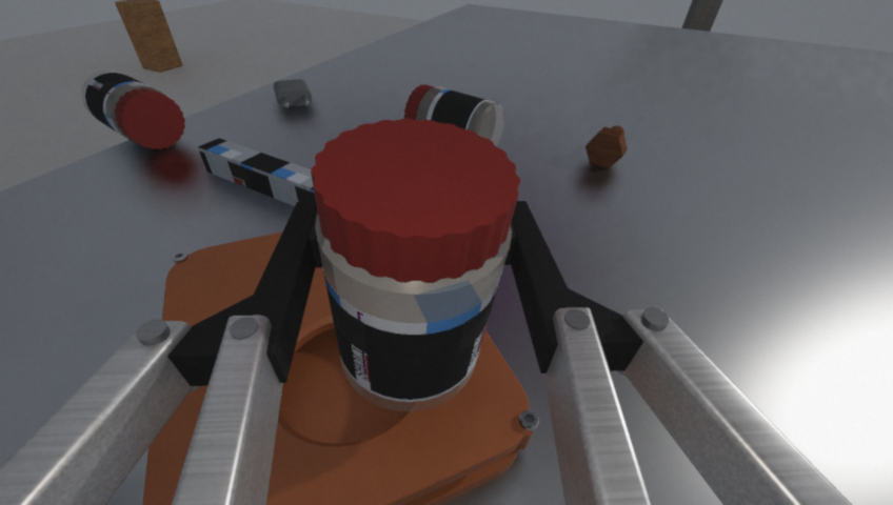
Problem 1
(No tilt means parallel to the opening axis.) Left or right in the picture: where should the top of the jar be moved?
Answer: Left
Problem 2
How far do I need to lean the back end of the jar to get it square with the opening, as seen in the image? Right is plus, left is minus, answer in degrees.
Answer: -2°
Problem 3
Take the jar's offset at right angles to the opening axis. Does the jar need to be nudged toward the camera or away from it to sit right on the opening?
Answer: Away from it
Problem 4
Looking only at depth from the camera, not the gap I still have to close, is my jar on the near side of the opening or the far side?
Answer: It's on the near side.
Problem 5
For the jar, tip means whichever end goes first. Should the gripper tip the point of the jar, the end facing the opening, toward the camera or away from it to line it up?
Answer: Toward the camera
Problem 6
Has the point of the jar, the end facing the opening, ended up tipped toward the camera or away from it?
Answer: Away from it
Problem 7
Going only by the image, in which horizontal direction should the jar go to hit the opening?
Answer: Leftward
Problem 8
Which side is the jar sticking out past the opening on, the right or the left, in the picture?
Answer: right
